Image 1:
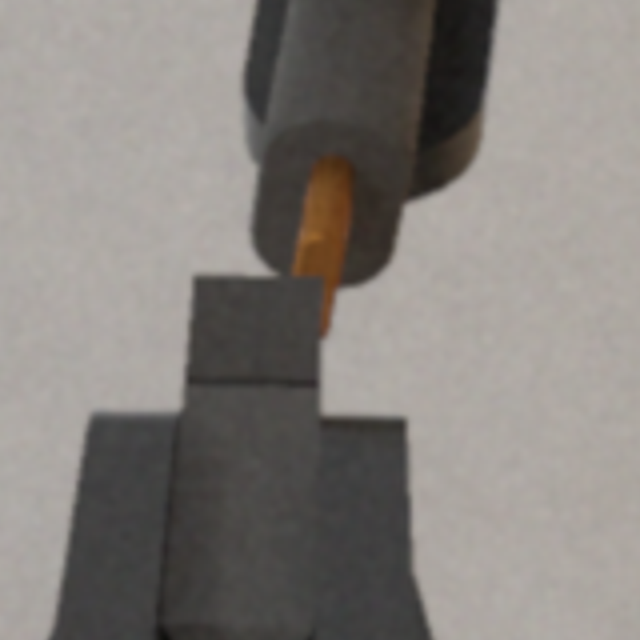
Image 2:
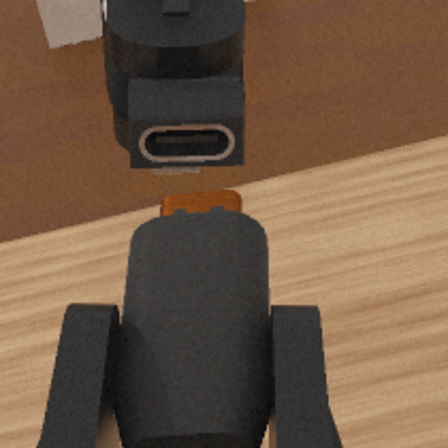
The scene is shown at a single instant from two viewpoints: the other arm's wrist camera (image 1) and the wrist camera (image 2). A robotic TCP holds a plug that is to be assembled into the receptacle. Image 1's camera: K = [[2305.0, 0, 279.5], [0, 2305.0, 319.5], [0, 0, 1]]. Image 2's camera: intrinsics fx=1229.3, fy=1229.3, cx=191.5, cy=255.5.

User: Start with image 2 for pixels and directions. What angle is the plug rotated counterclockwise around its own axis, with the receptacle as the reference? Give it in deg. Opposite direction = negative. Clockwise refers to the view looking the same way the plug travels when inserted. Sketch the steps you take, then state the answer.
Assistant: Across its leading end, its midline runs from (161, 203) to (241, 196)
Matched to the receptacle, that would run from (161, 200) to (241, 200)
So it's rolled about 7° counterclockwise
=> 7
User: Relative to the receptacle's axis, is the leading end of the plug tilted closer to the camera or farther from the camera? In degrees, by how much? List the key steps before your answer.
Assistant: Leading end at (201, 200)
30 mm back along its center line: (191, 420)
If it were straight, that would be at (214, 395)
The difference has a component of 24.9 px farther from the camera
At about 9.04 px/mm, that's 24.9 / 9.04 = 2.8 mm
Its tail end leans asin(2.8 / 30) = 5° that way, so its leading end points closer to the camera
=> closer, 5°
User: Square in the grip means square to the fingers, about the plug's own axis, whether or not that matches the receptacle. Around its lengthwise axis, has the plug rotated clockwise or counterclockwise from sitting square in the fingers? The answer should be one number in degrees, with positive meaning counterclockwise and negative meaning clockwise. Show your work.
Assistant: Across its leading end, its midline runs from (161, 203) to (241, 196)
Square in the fingers, that would run from (161, 200) to (241, 200)
So it's rolled about 7° counterclockwise
=> 7
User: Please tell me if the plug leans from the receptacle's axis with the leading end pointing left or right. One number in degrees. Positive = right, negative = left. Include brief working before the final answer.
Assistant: Leading end at (201, 200)
30 mm back along its center line: (191, 420)
If it were straight, that would be at (214, 395)
The difference has a component of 24.1 px left
At about 12.07 px/mm, that's 24.1 / 12.07 = 2.0 mm
Its tail end leans asin(2.0 / 30) = 4° that way, so its leading end points right
=> 4
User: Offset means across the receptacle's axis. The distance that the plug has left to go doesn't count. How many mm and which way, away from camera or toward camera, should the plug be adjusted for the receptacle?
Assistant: 2.7 mm toward the camera.
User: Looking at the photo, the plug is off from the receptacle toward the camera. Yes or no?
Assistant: No
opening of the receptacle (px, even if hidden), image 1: (259, 363)
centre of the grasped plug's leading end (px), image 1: (313, 293)
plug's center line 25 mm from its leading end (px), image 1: (359, 16)
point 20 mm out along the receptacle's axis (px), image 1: (271, 133)
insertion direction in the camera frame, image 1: [-0.03, 0.65, -0.76]
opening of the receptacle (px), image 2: (186, 143)
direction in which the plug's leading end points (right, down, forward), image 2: [0.03, -0.65, 0.76]
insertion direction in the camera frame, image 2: [-0.03, -0.57, 0.82]
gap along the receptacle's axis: 7.2 mm
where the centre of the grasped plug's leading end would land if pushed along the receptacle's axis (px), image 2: (198, 164)
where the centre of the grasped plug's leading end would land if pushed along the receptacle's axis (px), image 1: (311, 382)
